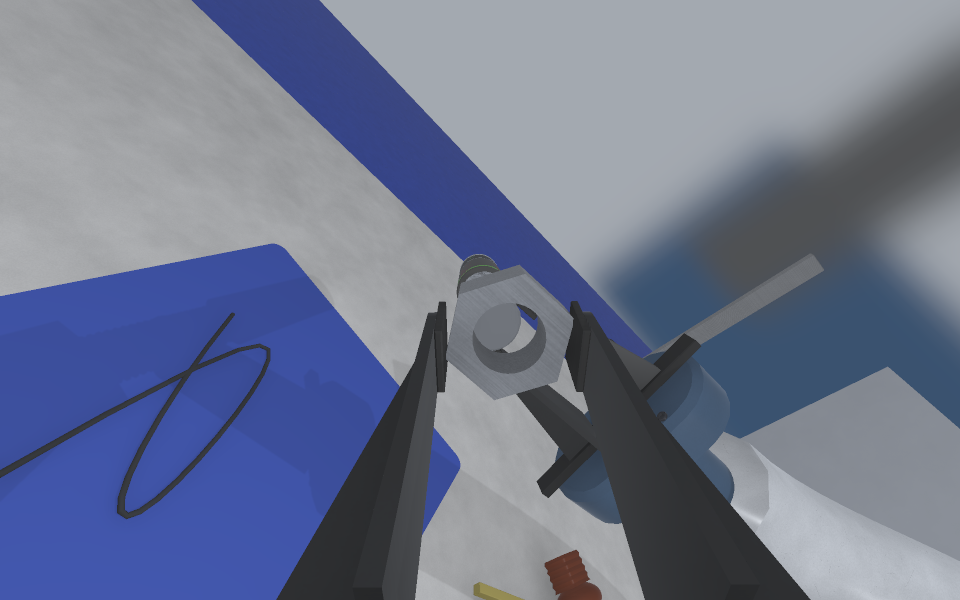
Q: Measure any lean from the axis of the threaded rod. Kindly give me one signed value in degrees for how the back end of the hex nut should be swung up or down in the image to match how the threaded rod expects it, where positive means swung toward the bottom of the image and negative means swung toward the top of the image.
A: -3°

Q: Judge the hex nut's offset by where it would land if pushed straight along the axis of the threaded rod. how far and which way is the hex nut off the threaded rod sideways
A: 5.4 mm right
